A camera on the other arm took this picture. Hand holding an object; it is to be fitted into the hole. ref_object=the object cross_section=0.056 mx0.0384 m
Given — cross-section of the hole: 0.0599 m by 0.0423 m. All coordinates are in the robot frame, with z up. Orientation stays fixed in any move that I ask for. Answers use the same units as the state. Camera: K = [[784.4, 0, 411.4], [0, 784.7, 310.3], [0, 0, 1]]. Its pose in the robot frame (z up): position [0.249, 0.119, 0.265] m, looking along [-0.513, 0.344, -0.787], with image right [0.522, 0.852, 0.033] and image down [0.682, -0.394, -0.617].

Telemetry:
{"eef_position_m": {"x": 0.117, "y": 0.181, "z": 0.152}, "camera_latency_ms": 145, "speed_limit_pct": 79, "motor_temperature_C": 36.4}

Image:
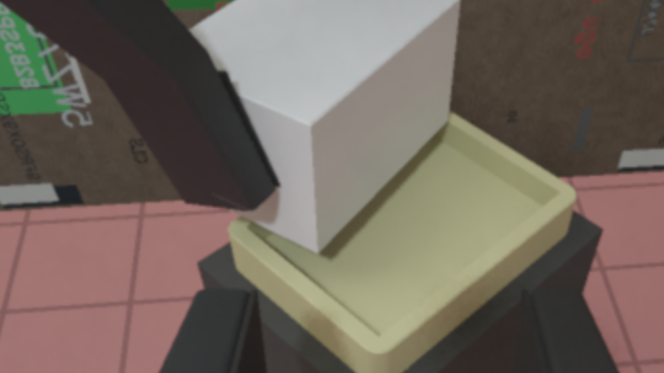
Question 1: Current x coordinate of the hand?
0.117

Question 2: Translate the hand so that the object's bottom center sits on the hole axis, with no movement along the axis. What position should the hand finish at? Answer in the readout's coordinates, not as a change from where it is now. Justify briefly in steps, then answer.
Now at {"x": 0.117, "y": 0.181, "z": 0.152}
Move by {"x": 0.025, "y": 0.009, "z": 0.000}
x: 0.117 + 0.025 = 0.142
y: 0.181 + 0.009 = 0.190
z: 0.152 + 0.000 = 0.152
=> {"x": 0.142, "y": 0.190, "z": 0.152}
